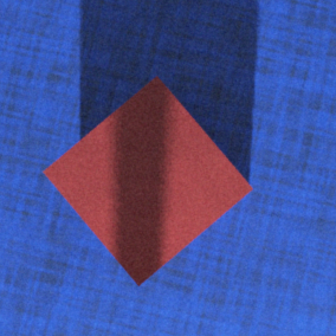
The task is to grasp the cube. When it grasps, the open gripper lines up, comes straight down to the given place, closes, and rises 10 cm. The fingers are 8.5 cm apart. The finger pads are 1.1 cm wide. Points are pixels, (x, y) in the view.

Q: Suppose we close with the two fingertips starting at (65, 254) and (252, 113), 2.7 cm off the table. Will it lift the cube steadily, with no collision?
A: Yes.
